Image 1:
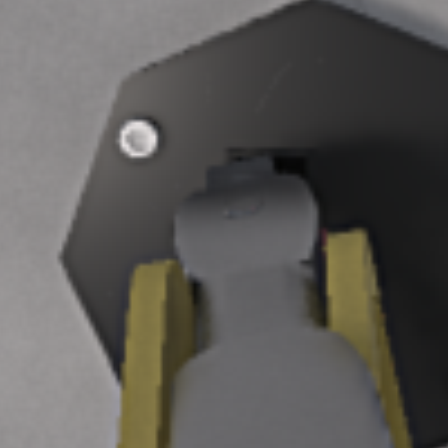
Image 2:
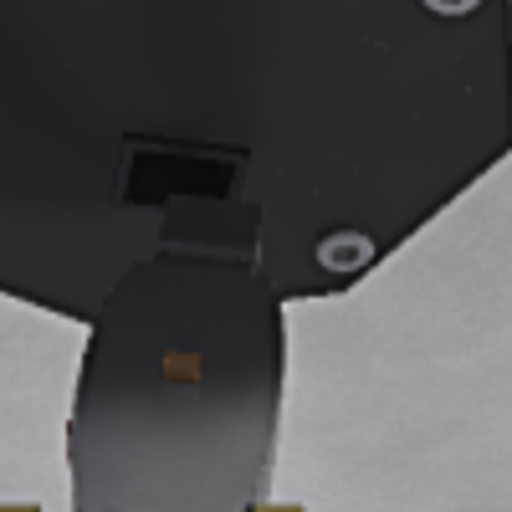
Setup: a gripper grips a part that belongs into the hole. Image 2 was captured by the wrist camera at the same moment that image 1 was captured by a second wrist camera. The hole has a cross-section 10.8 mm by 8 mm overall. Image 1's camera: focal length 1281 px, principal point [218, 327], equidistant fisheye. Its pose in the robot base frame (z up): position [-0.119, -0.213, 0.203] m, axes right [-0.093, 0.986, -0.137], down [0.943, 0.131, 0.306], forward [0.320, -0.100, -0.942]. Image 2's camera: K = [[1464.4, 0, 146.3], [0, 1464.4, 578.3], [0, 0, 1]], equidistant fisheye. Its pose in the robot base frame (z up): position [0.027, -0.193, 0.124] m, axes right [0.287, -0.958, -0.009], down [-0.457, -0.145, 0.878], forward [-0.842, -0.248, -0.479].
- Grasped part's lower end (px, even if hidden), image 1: [242, 182]
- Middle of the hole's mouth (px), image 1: [271, 183]
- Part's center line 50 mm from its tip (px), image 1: [261, 323]
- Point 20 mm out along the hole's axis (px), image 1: [257, 212]
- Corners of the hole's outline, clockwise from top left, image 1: [234, 156], [307, 156], [308, 209], [236, 209]
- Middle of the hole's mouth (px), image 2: [179, 182]
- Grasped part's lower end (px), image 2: [214, 222]
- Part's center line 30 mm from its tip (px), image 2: [177, 430]
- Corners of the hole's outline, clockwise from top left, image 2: [134, 149], [238, 162], [222, 214], [122, 202]
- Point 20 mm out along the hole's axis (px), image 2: [180, 330]
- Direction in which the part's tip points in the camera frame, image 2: [0.14, -0.79, 0.60]
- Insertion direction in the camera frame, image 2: [0.01, -0.88, 0.48]
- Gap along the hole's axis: 0.43 cm
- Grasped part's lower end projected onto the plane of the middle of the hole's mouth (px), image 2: [213, 193]
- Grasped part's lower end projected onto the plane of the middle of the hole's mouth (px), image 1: [245, 176]

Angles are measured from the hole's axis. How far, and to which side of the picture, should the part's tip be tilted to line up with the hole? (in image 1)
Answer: 9.2° to the right

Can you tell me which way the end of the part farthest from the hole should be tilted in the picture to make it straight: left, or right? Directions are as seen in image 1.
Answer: Left

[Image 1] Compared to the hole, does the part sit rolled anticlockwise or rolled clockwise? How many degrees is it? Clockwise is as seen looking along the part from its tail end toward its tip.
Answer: Anticlockwise, 9.3°

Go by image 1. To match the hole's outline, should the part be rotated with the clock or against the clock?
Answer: with

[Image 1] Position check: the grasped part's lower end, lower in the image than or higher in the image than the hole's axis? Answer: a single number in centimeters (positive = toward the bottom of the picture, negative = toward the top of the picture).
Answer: -0.09

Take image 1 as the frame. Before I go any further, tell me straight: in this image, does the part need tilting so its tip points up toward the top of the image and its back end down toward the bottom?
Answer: No

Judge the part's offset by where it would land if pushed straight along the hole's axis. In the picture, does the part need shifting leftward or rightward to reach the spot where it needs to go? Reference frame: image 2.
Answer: It needs shifting leftward.

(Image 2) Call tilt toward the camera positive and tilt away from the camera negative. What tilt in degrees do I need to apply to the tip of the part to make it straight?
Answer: +8.7°

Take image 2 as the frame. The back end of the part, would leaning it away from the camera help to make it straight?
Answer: Yes

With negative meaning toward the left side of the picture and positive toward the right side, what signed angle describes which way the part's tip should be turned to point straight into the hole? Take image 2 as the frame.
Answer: -7.4°

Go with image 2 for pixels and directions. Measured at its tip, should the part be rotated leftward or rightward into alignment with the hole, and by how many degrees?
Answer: Leftward, 7.4°

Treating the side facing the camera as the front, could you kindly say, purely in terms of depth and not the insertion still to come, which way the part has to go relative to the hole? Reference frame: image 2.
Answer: Toward the front

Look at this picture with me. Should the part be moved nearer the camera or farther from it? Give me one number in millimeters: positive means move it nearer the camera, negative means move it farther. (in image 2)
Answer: +1.8 mm
